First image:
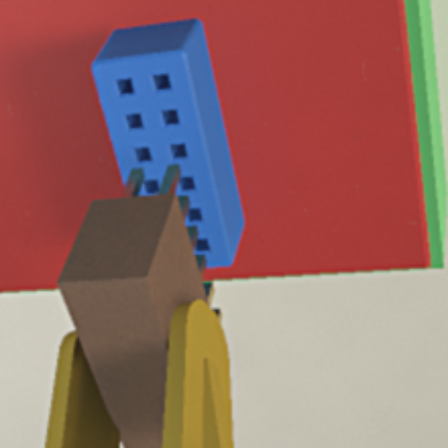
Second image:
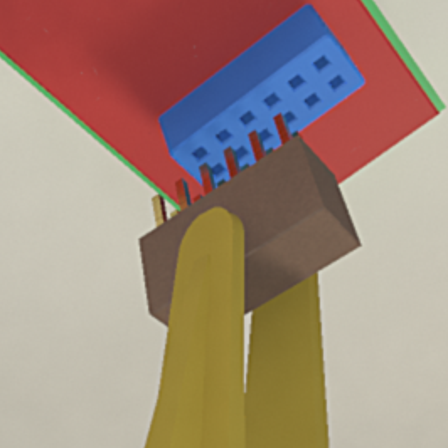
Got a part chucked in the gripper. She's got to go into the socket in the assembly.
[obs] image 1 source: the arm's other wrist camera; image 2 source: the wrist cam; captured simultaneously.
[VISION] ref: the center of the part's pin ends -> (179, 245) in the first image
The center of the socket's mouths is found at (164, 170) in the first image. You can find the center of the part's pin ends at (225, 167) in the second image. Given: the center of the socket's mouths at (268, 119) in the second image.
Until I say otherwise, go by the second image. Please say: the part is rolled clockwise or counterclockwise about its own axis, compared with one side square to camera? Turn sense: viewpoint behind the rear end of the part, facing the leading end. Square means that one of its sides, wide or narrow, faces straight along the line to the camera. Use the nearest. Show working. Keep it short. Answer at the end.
Across its leading end, its midline runs from (163, 208) to (291, 124)
Square to the camera, that would run from (148, 186) to (302, 147)
So it's rolled about 25° counterclockwise
Answer: Counterclockwise
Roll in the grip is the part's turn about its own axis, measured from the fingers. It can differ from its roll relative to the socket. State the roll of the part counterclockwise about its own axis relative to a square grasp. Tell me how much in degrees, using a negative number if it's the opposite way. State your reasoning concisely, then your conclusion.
Across its leading end, its midline runs from (163, 208) to (291, 124)
Square in the fingers, that would run from (174, 215) to (280, 115)
So it's rolled about 12° clockwise
Answer: -12
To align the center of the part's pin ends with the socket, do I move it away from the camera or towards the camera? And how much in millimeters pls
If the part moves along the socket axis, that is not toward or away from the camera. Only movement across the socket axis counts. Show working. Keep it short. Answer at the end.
The second image: leading end at (225, 167), socket at (268, 119)
The first image: leading end at (179, 245), socket at (164, 170)
Let g be the gap along the axis, d the offset away from the second image's camera, and s the offset to the right in the second image
s ≈ -9.8 mm
In the second image it looks 4.2 mm out along the axis: 0.62 g + 0.78 d + 0.04 s = 4.2
In the first image it looks 6.2 mm across the axis (right is positive): 0.95 d - 0.3 s = 6.2
Solving: g = 3.1 mm, d = 3.4 mm
Answer: Towards, 3.4 mm
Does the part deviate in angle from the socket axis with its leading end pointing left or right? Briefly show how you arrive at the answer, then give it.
Leading end at (225, 167)
20 mm back along its center line: (247, 251)
If it were straight, that would be at (256, 245)
The difference has a component of 10.9 px left
At about 6.51 px/mm, that's 10.9 / 6.51 = 1.7 mm
Its rear end leans asin(1.7 / 20) = 5° that way, so its leading end points right
Answer: Right
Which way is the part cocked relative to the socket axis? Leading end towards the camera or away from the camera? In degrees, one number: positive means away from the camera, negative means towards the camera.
-1
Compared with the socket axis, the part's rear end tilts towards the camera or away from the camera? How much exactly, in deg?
Away, 1°
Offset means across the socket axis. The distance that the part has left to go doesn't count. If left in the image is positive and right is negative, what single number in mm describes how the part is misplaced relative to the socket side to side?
+9.8 mm
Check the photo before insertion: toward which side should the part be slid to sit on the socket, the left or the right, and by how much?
The right, 9.8 mm
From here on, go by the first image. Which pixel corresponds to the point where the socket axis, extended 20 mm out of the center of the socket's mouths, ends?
(128, 251)
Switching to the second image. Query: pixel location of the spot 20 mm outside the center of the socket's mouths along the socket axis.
(303, 192)
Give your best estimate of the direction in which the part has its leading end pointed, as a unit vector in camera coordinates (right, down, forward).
[-0.18, -0.70, 0.69]
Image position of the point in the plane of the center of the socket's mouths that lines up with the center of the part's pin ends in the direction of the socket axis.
(221, 156)
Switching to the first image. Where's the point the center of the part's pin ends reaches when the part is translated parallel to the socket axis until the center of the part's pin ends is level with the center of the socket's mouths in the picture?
(184, 233)
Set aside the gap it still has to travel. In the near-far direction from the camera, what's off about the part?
It's too far from the camera.
